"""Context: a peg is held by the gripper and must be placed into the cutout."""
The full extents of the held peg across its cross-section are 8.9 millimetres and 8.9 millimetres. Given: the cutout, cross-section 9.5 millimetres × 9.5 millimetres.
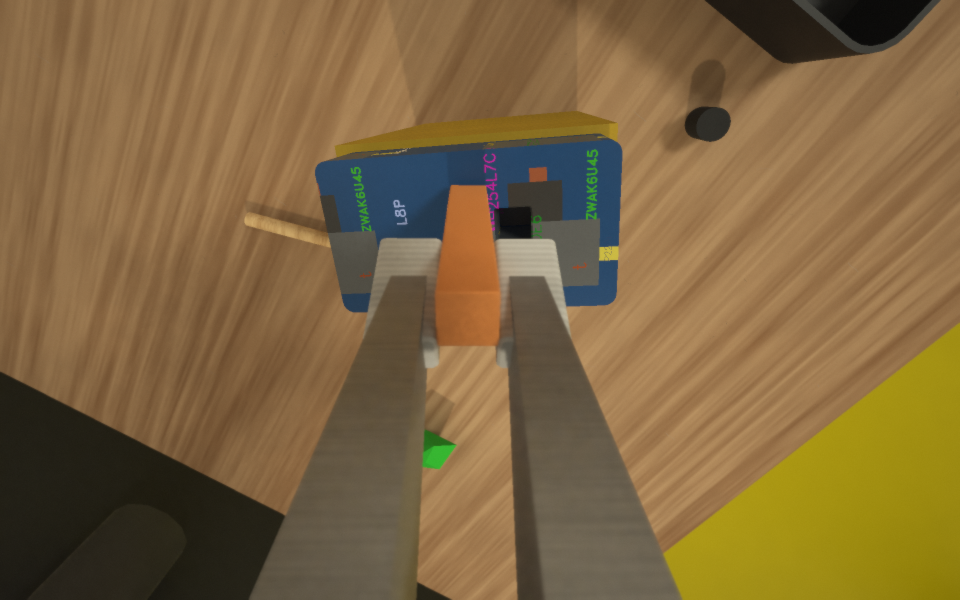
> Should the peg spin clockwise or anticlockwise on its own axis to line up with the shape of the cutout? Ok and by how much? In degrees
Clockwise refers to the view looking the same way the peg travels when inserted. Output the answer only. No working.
Anticlockwise, 6°
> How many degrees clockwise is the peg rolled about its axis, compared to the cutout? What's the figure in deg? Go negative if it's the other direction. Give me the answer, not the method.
6
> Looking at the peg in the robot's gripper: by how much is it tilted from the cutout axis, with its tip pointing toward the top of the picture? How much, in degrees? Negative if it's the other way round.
4
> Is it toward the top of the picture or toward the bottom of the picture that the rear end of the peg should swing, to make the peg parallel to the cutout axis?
Up
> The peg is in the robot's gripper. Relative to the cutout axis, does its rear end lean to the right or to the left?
Right
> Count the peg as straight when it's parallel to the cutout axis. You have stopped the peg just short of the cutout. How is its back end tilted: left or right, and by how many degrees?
Right, 7°
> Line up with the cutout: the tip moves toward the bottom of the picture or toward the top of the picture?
Down
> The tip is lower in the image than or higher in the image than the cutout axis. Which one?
Higher
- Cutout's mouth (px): [512, 226]
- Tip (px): [468, 202]
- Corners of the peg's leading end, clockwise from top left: [450, 184], [486, 185], [485, 219], [450, 219]
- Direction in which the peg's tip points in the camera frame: [-0.02, -0.47, 0.88]
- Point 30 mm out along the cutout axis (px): [506, 265]
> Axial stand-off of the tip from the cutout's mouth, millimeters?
Hard to tell from nearly end-on: about 0 to 9 mm. A side view would help.
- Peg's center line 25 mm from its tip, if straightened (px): [452, 229]
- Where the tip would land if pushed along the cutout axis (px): [469, 200]
